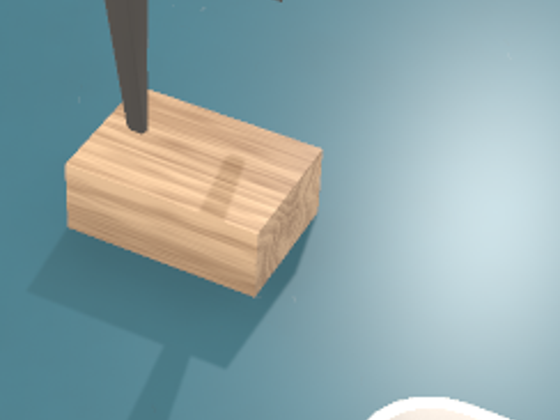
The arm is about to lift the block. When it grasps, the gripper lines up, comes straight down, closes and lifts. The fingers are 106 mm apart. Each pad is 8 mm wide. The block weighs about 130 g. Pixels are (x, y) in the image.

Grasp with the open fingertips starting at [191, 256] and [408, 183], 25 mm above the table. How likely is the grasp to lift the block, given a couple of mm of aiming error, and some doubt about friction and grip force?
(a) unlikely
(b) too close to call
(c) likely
a
